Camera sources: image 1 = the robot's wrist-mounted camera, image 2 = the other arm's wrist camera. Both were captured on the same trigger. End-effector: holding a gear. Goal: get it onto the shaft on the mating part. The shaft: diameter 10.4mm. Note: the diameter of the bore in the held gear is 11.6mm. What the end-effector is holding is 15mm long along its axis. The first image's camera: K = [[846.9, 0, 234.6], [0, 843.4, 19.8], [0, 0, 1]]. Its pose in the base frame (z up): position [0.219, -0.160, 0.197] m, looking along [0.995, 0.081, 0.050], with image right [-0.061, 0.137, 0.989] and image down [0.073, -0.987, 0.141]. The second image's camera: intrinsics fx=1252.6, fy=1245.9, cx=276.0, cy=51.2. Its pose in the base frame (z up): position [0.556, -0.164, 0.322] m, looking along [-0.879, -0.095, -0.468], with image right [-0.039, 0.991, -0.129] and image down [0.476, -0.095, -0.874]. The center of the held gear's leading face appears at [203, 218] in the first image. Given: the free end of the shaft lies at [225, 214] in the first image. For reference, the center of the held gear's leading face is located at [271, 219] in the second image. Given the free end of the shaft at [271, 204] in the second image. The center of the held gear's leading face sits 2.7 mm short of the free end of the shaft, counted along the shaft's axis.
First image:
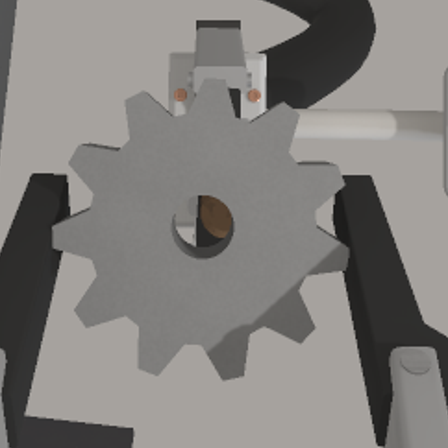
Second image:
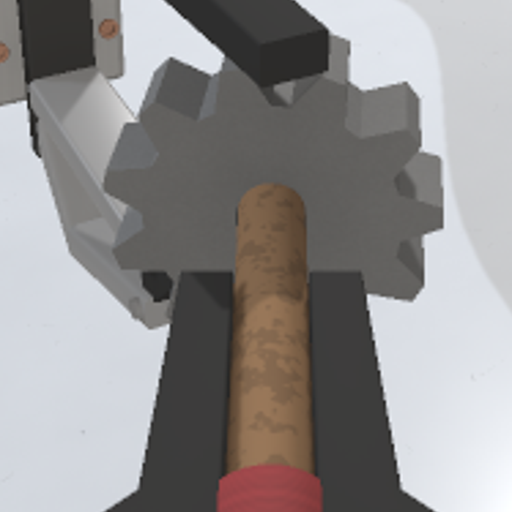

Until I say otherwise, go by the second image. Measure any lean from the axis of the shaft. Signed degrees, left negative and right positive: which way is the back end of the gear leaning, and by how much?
+5°
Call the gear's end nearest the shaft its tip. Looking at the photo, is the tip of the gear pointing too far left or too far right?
It's pointing too far left.
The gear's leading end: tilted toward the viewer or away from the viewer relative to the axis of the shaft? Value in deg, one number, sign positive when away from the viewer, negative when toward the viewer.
0
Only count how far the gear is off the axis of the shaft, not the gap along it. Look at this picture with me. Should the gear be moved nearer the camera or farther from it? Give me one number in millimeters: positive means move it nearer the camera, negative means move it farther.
+5 mm
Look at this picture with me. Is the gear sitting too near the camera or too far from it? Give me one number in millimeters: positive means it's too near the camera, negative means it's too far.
-5 mm
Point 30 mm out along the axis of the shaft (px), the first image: [229, 249]
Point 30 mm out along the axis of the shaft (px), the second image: [272, 111]
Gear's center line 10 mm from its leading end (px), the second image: [276, 185]
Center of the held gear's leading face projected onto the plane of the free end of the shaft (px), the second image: [270, 229]
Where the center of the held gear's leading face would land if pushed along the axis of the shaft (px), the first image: [203, 215]
